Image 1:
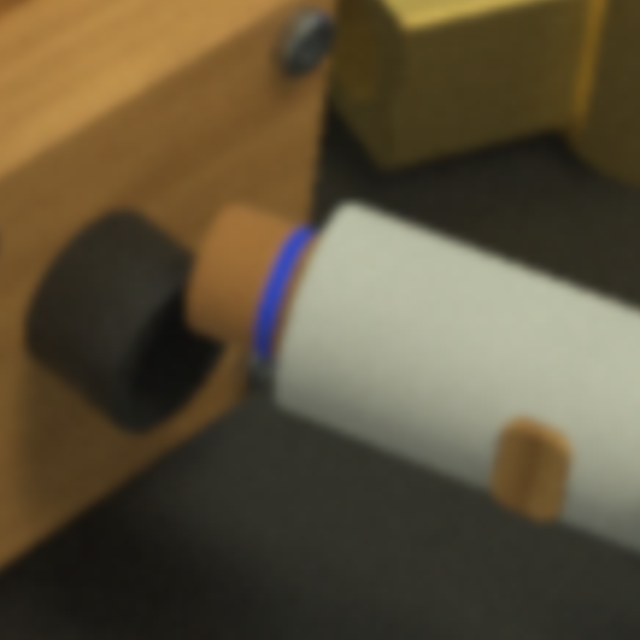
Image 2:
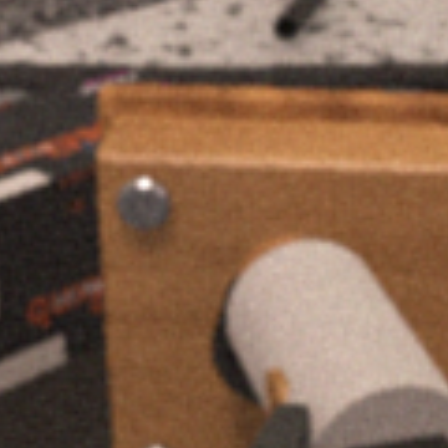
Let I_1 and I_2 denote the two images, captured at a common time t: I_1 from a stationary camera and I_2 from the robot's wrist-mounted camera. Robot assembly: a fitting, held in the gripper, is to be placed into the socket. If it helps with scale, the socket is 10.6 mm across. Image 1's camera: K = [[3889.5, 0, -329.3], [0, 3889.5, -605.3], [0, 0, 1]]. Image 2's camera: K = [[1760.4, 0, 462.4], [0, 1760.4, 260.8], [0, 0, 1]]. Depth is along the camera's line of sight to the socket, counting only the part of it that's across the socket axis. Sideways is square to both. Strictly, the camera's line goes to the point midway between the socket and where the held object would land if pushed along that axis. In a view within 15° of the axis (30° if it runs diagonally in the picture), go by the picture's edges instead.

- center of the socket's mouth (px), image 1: [175, 354]
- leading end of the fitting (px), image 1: [211, 264]
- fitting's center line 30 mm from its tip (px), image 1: [581, 408]
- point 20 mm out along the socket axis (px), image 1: [366, 501]
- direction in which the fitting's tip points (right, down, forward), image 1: [-0.87, -0.27, 0.42]
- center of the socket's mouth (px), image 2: [275, 351]
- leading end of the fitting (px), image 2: [281, 275]
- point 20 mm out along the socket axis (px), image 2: [256, 442]
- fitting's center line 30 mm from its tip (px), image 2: [360, 407]
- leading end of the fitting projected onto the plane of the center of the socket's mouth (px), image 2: [283, 268]
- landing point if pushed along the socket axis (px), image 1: [194, 251]
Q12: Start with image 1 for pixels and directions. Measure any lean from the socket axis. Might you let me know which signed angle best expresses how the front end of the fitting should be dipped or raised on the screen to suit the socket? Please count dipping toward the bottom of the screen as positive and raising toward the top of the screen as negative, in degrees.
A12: -15.3°
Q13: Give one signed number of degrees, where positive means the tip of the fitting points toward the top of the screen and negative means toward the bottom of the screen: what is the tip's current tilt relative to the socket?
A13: -15.3
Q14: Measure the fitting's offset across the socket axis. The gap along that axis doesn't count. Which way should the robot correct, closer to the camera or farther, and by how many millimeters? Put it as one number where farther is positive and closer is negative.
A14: +8 mm
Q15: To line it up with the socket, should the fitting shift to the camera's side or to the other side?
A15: the other side
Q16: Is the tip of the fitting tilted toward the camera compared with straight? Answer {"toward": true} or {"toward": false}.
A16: {"toward": true}
